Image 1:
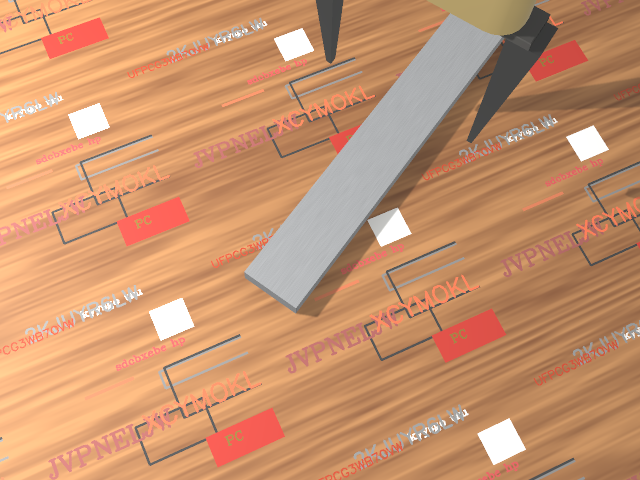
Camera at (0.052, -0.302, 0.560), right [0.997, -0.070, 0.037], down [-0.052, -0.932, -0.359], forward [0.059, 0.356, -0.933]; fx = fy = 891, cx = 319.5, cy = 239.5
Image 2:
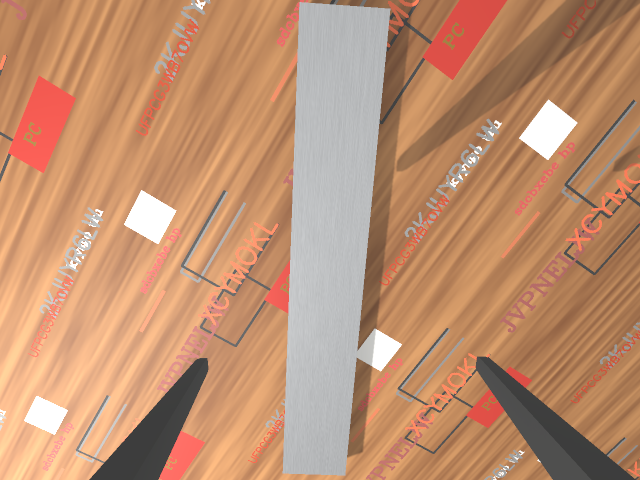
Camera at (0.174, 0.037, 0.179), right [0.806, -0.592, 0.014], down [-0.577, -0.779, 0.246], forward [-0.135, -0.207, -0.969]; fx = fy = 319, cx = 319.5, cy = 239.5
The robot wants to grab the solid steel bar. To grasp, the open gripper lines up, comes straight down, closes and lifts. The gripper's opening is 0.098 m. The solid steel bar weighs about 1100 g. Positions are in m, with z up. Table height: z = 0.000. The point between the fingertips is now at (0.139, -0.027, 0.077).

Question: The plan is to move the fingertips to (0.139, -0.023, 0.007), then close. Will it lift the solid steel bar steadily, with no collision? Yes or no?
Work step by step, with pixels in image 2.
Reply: Open fingertips: (243, 281) and (413, 281)
Their height above the table: 0.007 m
Way in: clear.
The fingers overlap it by 0.006 m from their tips.
Width at the pads: 0.041 m
Once gripped, the pads press on it head-on.
Weight: about 1100 g
Center of mass: (326, 279), 0.003 m horizontally from the middle of where it's gripped
The pads can hold that.
Answer: Yes
